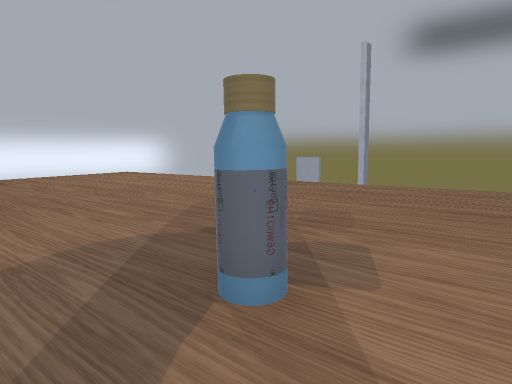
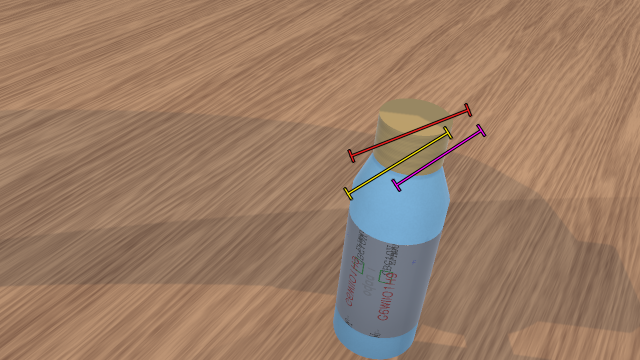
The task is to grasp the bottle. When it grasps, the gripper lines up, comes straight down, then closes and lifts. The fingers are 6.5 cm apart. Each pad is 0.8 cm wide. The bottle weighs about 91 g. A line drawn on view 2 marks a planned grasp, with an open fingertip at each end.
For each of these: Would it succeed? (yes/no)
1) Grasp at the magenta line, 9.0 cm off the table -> no
